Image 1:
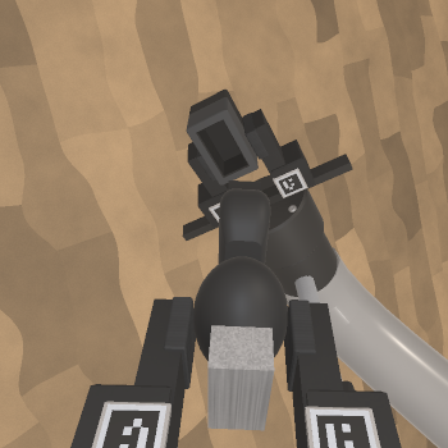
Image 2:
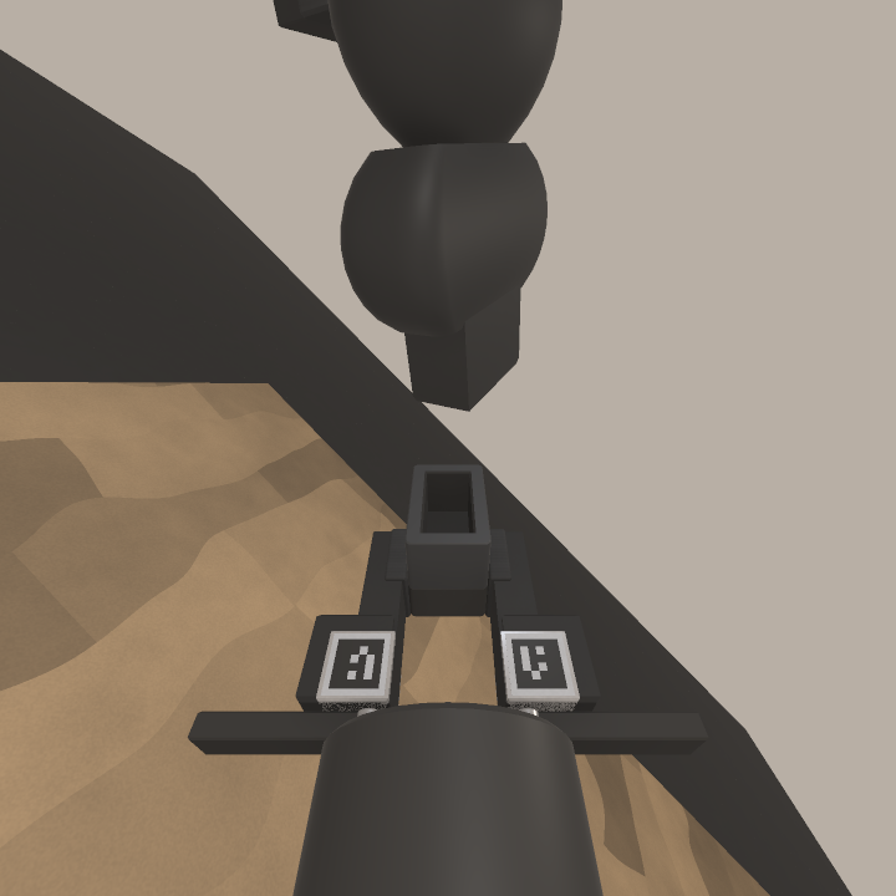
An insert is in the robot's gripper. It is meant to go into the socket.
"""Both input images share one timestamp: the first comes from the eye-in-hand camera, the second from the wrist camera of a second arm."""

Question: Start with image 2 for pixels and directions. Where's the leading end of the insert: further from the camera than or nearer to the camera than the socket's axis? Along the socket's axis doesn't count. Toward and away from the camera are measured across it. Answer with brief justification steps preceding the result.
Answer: Image 2: leading end at (469, 380), socket at (448, 498)
Image 1: leading end at (243, 205), socket at (223, 149)
Let g be the gap along the axis, d the offset away from image 2's camera, and s the offset to the right in image 2
s ≈ 5.7 mm
In image 2 it looks 28.8 mm out along the axis: 0.77 g + 0.64 d - 0.02 s = 28.8
In image 1 it looks 25.6 mm out along the axis: 0.44 g - 0.8 d - 0.41 s = 25.6
Solving: g = 45.7 mm, d = -9.8 mm
So: nearer

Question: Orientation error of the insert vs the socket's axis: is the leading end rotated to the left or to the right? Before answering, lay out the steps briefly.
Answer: Leading end at (469, 380)
50 mm back along its center line: (457, 123)
If it were straight, that would be at (477, 123)
The difference has a component of 20.4 px to the left
At about 5.58 px/mm, that's 20.4 / 5.58 = 3.7 mm
Its back end leans asin(3.7 / 50) = 4° that way, so its leading end points to the right
So: right

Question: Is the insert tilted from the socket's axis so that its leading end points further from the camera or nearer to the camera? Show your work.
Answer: If it were straight, the insert would be seen about 67° from end-on
It's seen about 65° from end-on
Its back end leans 67 - 65 = 2° nearer to the camera, so its leading end points further from the camera
So: further

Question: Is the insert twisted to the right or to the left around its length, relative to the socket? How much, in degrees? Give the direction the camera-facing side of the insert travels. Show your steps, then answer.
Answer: Across its leading end, its midline runs from (446, 376) to (495, 385)
Matched to the socket, that would run from (442, 382) to (497, 378)
So it's rolled about 29° to the left
So: 29° left

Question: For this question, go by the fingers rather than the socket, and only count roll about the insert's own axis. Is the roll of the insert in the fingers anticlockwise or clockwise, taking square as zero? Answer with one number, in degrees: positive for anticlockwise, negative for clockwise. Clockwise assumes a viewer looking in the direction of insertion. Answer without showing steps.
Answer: -2
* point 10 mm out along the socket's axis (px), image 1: (223, 158)
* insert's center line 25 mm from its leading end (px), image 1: (242, 241)
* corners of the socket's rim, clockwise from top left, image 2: (426, 472), (469, 472), (473, 531), (422, 531)
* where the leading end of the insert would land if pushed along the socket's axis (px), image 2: (465, 519)
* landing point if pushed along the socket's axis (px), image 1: (240, 160)
